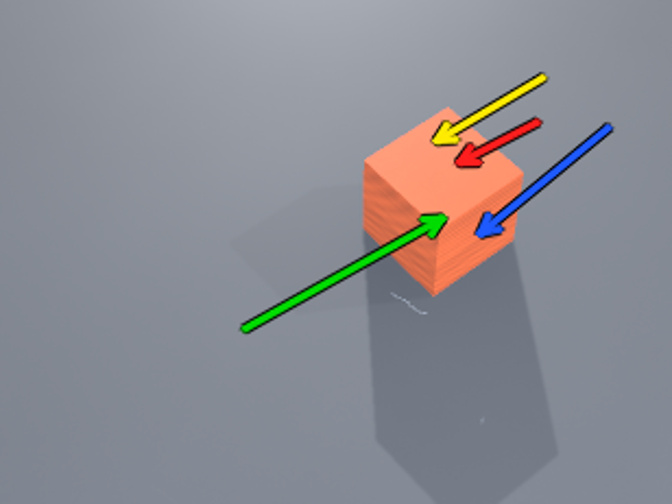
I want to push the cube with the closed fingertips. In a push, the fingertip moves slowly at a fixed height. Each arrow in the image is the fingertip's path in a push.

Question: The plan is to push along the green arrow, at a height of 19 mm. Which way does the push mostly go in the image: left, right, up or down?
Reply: right

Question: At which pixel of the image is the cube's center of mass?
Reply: (440, 201)

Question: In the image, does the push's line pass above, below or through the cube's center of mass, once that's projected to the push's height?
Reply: Below it

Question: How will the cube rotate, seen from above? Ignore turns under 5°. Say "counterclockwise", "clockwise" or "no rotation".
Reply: counterclockwise
